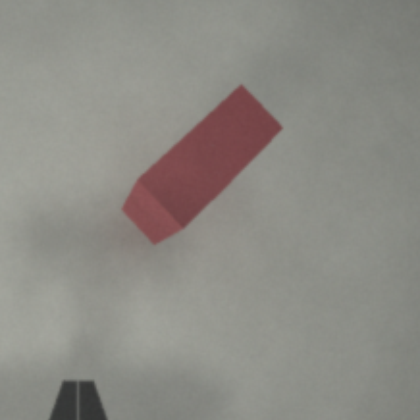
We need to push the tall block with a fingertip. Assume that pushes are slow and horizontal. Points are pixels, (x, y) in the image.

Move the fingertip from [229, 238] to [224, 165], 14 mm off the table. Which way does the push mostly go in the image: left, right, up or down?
up

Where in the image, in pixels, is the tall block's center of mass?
[194, 172]

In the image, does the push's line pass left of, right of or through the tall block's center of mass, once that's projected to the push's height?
Right of it

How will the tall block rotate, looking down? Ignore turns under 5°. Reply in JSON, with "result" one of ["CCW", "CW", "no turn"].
{"result": "CCW"}
